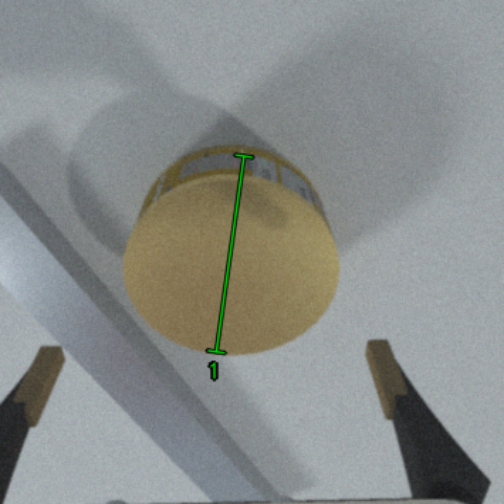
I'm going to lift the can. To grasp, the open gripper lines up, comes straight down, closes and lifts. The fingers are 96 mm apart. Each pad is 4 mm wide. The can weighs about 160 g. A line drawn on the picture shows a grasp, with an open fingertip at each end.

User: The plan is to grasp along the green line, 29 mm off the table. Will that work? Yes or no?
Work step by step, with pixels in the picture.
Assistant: Open fingertips: (216, 351) and (244, 156)
Way in: clear.
The fingers overlap it by 6 mm from their tips.
Width at the pads: 84 mm
Once gripped, the pads press on it head-on.
Weight: about 160 g
Center of mass: (232, 252), 2 mm horizontally from the middle of where it's gripped
The pads can hold that.
Answer: Yes
